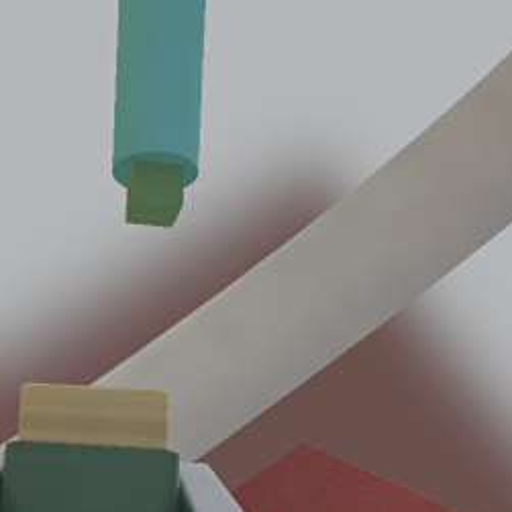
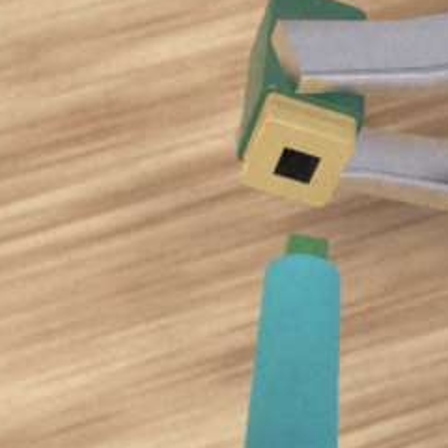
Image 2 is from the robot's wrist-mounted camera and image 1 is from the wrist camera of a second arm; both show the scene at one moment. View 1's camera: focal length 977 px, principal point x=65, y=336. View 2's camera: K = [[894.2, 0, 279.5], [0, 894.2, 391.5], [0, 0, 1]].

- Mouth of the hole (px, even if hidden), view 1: x=94, y=402
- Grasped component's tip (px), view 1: x=153, y=216
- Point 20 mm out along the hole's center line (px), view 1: x=102, y=261
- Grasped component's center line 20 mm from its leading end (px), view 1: x=158, y=89
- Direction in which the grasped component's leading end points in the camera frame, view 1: [-0.06, 0.96, -0.29]
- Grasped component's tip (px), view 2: x=304, y=248
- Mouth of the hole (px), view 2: x=296, y=166
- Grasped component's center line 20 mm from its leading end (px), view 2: x=298, y=341
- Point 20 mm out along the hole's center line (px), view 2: x=290, y=242
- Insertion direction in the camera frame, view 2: [0.07, -0.84, 0.54]
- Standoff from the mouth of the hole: 2.68 cm
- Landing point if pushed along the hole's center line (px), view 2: x=312, y=142
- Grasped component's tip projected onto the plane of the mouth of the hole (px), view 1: x=145, y=404
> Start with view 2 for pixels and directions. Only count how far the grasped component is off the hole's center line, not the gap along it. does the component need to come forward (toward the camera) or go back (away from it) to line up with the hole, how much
back, 6.2 mm
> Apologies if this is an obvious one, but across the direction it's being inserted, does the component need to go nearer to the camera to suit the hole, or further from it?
further
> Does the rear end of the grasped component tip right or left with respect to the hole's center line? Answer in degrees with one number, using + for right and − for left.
0
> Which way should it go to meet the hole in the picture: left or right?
Left
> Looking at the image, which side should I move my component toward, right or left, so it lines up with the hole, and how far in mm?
Left, 2.6 mm
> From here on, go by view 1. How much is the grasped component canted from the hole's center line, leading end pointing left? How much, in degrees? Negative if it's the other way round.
0
